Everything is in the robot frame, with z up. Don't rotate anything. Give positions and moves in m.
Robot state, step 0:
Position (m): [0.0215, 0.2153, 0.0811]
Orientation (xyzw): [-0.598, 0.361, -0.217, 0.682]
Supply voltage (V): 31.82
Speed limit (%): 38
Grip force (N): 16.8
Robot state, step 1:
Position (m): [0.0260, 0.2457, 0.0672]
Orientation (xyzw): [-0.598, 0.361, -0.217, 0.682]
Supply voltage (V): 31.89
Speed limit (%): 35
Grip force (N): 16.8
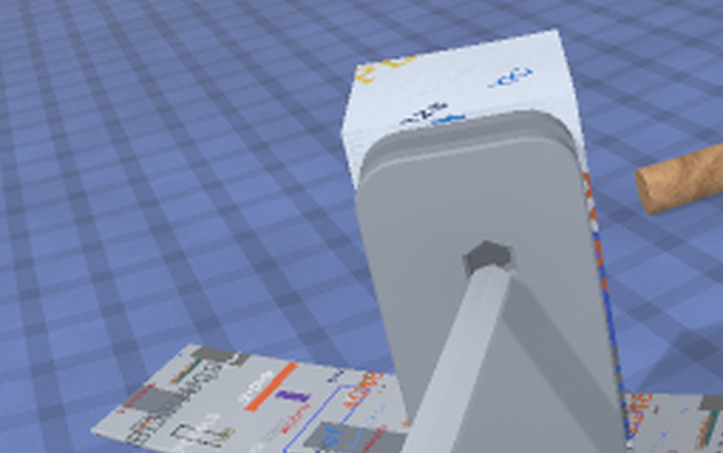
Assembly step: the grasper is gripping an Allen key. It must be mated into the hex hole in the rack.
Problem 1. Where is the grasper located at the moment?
[0.0260, 0.2457, 0.0672]

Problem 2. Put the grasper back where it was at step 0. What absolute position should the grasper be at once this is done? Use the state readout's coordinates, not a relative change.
[0.0215, 0.2153, 0.0811]

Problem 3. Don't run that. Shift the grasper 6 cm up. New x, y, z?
[0.0260, 0.2457, 0.1272]
